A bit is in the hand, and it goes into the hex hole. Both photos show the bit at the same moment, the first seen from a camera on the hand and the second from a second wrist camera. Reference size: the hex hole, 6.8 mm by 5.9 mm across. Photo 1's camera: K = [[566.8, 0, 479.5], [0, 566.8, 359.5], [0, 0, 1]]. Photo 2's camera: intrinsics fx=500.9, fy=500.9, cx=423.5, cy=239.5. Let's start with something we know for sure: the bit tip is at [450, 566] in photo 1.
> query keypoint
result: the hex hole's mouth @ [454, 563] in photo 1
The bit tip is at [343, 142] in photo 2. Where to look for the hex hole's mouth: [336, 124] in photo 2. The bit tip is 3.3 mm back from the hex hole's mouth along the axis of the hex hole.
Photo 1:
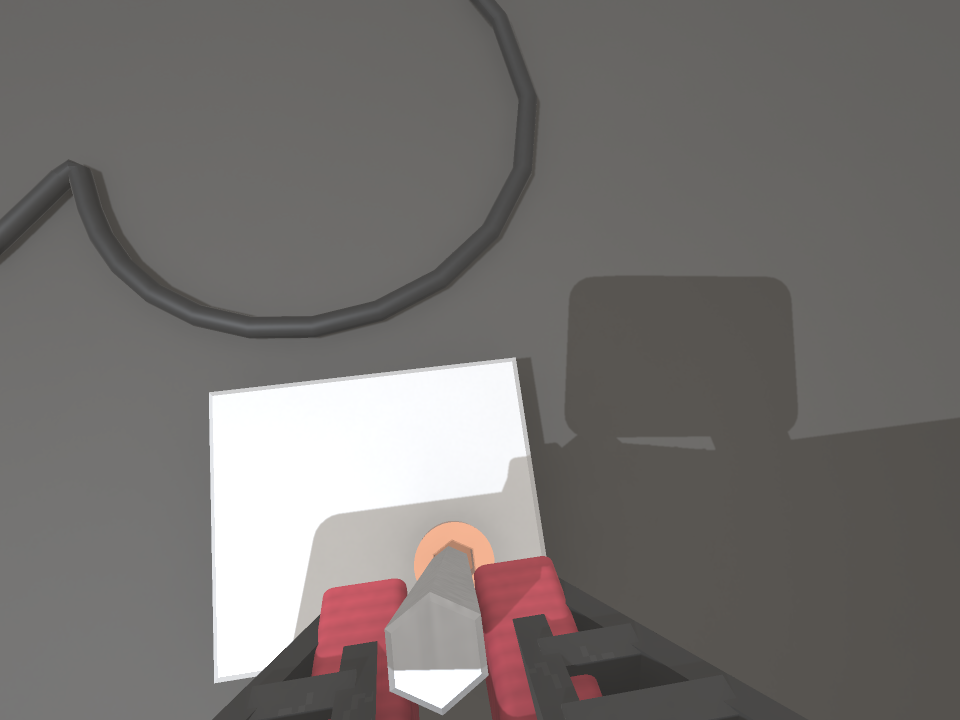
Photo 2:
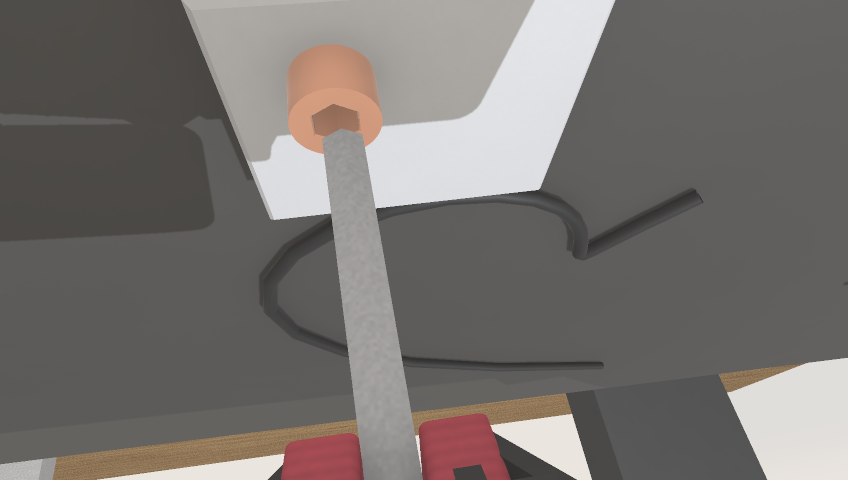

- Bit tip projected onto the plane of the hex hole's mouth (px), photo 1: [450, 564]
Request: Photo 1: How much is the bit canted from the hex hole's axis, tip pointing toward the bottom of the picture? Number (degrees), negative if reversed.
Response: 1
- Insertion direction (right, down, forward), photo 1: [-0.07, 0.25, 0.97]
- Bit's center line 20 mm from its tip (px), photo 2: [363, 280]
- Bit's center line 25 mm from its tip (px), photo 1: [447, 585]
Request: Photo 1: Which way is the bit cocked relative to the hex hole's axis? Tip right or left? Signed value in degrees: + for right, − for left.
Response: 2
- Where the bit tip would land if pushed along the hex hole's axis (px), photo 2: [341, 123]
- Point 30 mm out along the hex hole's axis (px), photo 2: [358, 338]
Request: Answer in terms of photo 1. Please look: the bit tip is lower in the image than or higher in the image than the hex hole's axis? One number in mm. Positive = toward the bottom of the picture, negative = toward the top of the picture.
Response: 0.1
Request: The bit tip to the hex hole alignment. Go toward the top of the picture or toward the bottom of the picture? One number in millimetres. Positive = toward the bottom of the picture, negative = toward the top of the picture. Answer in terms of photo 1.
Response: -0.1
